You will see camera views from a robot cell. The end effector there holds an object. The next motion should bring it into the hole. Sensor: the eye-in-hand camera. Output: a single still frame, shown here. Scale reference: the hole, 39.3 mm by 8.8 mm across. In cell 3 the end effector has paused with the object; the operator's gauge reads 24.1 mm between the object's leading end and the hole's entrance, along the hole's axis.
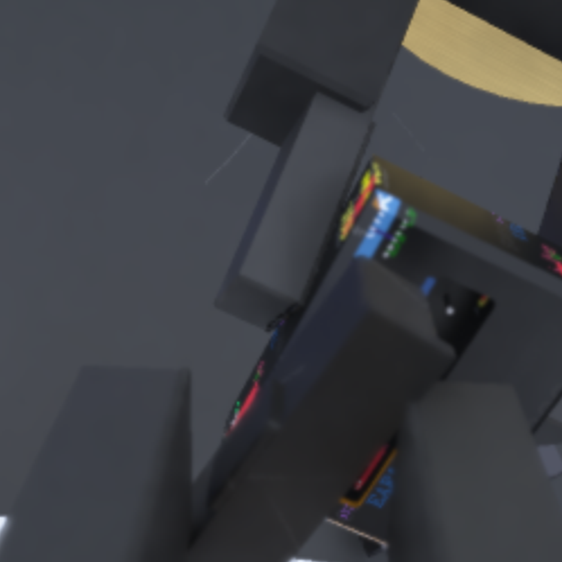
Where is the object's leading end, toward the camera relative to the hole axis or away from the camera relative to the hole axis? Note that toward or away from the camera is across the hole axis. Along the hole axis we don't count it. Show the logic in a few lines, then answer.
Leading end at (291, 409), hole at (395, 400)
Gap along the axis ≈ 24.1 mm
Pushed straight in, it lands at (301, 307)
Its miss has a component of 91.9 px toward the camera
Scale that way ≈ 6.33 px/mm
Offset = 91.9 / 6.33 = 14.5 mm
Answer: Toward

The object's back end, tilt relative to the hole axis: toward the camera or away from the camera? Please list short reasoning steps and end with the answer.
If it were straight, the object would be seen about 34° from end-on
It's seen about 32° from end-on
Its back end leans 34 - 32 = 2° toward the camera, so its leading end points away from the camera
Answer: Toward

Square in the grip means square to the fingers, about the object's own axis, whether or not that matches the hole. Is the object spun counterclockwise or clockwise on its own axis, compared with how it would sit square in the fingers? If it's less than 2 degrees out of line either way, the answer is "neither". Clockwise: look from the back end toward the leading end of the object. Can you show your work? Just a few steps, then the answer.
Across its leading end, its midline runs from (258, 391) to (323, 427)
Square in the fingers, that would run from (252, 407) to (330, 411)
So it's rolled about 30° clockwise
Answer: Clockwise

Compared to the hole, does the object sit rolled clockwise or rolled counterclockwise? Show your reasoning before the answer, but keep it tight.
Across its leading end, its midline runs from (258, 391) to (323, 427)
Matched to the hole, that would run from (256, 394) to (325, 424)
So it's rolled about 6° clockwise
Answer: Clockwise
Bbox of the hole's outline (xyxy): [305, 273, 498, 509]
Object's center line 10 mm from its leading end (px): (289, 463)
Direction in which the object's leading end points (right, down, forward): [0.02, -0.42, 0.91]
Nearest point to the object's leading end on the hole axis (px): (405, 515)
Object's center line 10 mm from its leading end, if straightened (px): (285, 465)
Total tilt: 3 degrees
